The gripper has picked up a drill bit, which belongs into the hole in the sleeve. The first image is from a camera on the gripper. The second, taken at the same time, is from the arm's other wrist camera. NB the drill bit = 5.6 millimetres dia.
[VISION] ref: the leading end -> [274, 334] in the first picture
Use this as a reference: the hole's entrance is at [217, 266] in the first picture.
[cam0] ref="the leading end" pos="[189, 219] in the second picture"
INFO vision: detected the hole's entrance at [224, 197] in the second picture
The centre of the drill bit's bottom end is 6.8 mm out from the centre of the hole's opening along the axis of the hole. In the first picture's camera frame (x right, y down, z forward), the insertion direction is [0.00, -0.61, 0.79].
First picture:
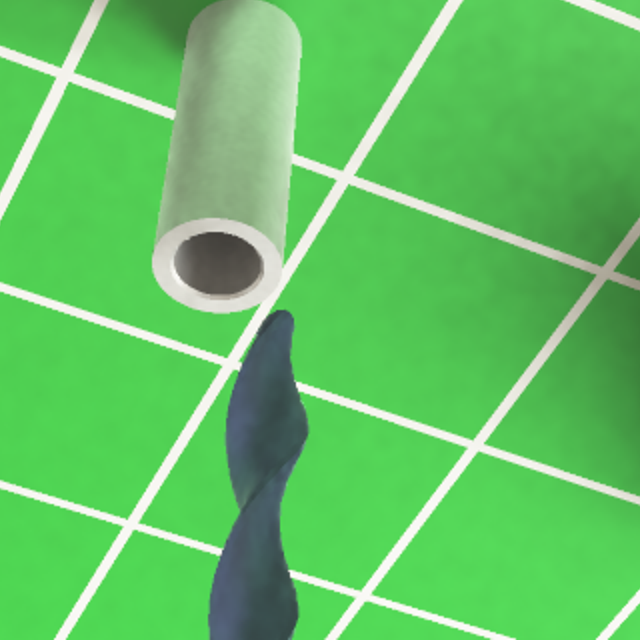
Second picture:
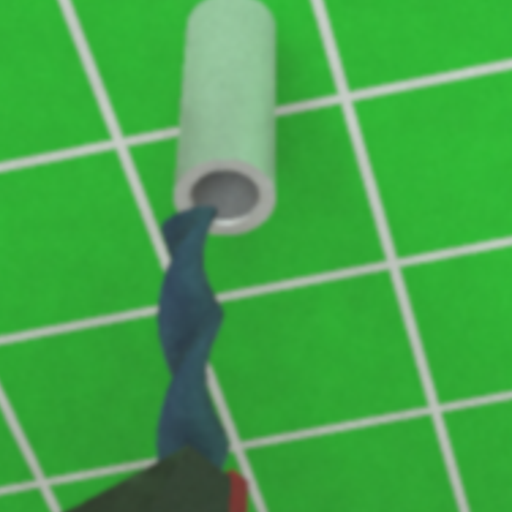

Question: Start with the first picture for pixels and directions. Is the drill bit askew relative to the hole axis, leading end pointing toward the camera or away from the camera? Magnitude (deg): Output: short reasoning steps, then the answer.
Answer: If it were straight, the drill bit would be seen about 46° from end-on
It's seen about 50° from end-on
Its tail end leans 50 - 46 = 4° away from the camera, so its leading end points toward the camera
So: 4 degrees toward
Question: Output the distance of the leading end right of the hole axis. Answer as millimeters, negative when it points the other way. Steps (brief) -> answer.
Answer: Leading end at [274, 334], hole at [217, 266]
Gap along the axis ≈ 6.8 mm
Pushed straight in, it lands at [280, 266]
Its miss has a component of 62.6 px right
Scale that way ≈ 13.81 px/mm
Offset = 62.6 / 13.81 = 4.5 mm
So: 4.5
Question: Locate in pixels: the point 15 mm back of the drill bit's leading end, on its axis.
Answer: [261, 513]
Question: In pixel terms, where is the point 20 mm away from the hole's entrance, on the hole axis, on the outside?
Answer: [191, 480]
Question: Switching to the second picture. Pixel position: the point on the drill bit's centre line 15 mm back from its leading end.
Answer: [191, 339]
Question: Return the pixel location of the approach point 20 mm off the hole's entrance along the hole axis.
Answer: [218, 358]
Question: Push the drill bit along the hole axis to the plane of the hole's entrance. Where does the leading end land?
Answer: [192, 169]
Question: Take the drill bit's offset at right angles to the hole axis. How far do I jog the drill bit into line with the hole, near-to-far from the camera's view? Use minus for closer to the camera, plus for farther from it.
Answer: +3.3 mm
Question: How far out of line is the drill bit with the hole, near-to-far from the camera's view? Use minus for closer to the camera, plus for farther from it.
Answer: -3.3 mm
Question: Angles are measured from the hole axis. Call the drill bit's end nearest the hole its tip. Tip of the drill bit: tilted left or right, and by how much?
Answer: Left by 3°
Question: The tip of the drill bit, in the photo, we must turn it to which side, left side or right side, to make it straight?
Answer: right
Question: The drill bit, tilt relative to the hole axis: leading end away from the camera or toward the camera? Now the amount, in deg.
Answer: 3 degrees away
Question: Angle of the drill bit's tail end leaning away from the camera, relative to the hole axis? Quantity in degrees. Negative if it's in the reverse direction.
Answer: -3
